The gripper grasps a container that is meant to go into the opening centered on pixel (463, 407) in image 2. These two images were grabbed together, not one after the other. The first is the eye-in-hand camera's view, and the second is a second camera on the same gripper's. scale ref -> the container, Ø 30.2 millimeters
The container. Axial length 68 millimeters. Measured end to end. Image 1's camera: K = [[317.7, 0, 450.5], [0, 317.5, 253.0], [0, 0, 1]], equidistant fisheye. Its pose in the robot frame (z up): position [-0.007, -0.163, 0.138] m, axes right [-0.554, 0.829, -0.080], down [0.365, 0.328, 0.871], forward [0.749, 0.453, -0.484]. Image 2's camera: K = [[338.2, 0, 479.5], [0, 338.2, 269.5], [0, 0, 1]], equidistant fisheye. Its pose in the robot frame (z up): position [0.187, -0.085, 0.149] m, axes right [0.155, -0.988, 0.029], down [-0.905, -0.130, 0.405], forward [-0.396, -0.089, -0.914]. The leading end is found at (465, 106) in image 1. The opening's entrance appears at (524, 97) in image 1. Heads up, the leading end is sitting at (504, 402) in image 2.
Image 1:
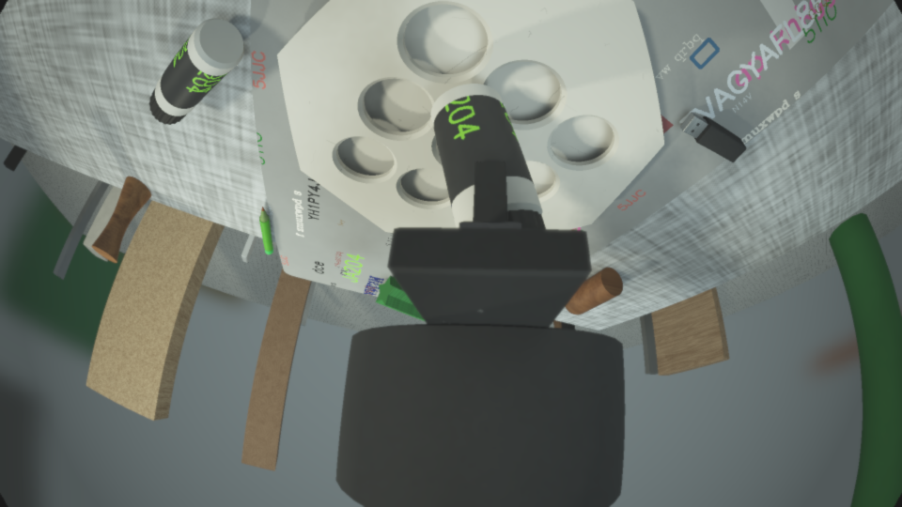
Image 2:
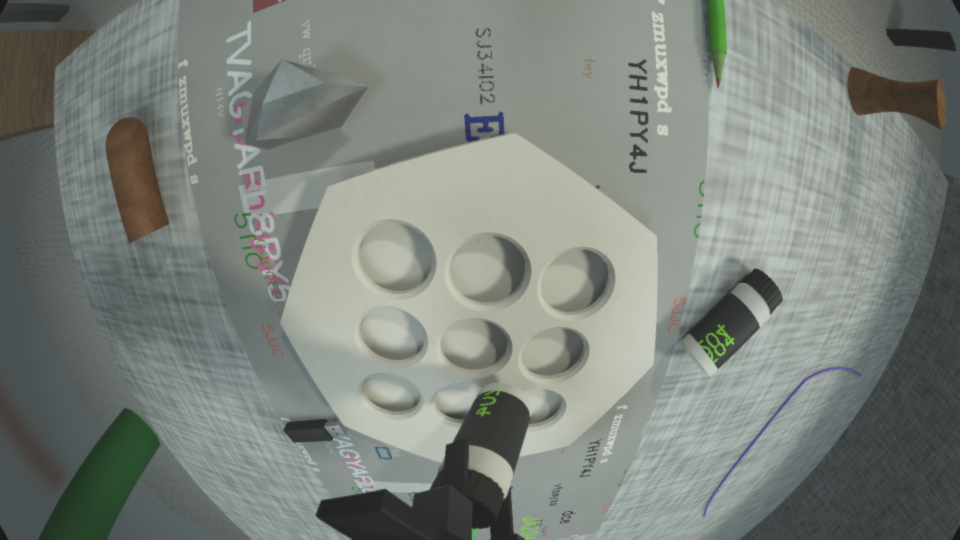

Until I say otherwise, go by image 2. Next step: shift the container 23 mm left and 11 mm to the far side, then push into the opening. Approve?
No. Tilt the container's back end 19° right and 5° to the far side, pivoting on its leading end. Then make that move, and guide it straight in.
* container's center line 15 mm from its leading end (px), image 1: (474, 133)
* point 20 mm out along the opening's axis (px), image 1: (528, 124)
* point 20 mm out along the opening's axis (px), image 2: (463, 434)
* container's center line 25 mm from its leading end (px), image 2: (491, 436)
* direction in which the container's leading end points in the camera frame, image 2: [0.30, -0.32, 0.90]
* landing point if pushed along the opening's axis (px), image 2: (503, 391)
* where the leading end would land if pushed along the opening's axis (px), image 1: (466, 95)
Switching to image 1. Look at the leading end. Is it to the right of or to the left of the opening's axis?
left
